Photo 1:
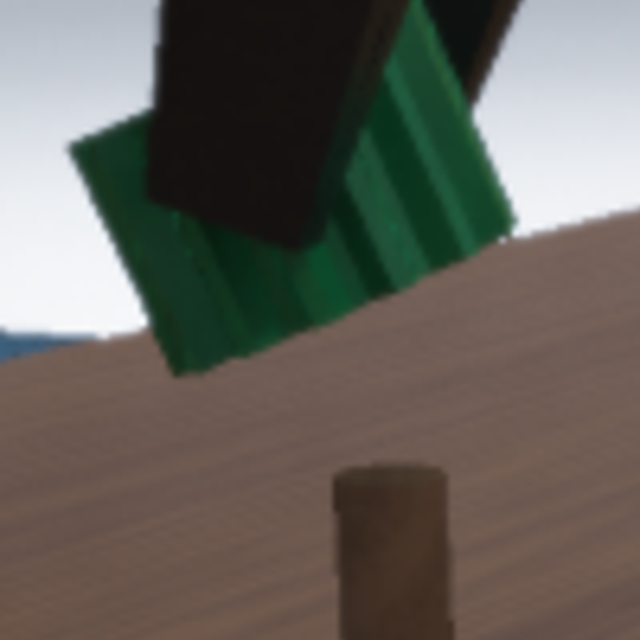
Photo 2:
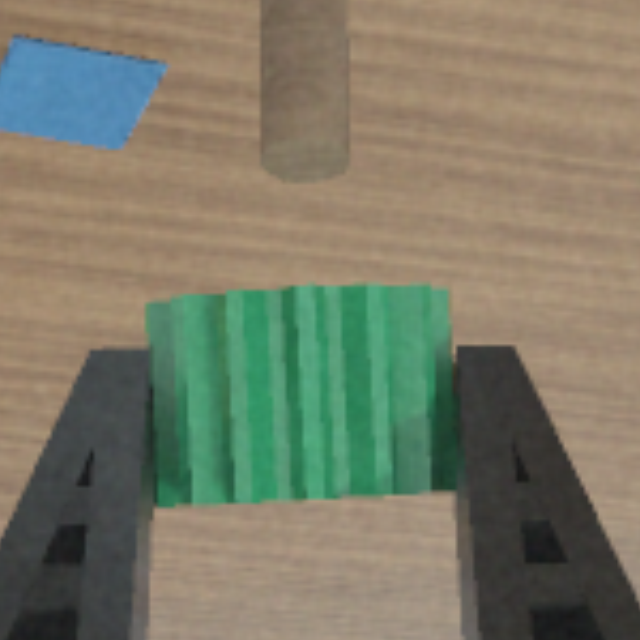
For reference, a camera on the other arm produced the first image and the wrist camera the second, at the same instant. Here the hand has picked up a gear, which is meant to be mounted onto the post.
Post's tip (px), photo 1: [389, 475]
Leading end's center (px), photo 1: [348, 300]
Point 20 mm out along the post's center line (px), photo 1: [373, 113]
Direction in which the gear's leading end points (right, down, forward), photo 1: [0.39, 0.89, 0.24]
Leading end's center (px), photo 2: [296, 298]
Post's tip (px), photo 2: [305, 160]
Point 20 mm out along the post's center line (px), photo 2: [307, 423]
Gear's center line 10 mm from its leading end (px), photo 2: [304, 443]
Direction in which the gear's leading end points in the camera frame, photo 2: [-0.05, -1.00, 0.05]
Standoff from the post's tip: 9.7 mm
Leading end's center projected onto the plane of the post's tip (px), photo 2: [295, 176]
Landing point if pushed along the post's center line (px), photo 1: [356, 471]

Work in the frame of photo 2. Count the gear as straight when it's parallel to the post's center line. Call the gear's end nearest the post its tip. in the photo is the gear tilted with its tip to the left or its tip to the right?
left

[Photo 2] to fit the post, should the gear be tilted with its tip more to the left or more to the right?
right

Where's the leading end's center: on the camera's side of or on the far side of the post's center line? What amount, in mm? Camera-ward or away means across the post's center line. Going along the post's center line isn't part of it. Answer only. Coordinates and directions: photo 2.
Far side, 2.1 mm

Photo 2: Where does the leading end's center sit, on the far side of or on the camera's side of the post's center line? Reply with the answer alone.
Far side

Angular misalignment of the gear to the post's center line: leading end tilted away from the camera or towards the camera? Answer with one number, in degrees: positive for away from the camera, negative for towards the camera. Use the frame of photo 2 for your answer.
-22

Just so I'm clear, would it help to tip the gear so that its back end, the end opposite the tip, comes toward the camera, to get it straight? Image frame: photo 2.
Yes

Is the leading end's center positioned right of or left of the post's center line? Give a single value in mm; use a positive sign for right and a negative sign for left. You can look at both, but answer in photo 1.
-1.9

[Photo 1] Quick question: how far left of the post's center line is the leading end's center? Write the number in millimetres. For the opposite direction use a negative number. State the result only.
+1.9
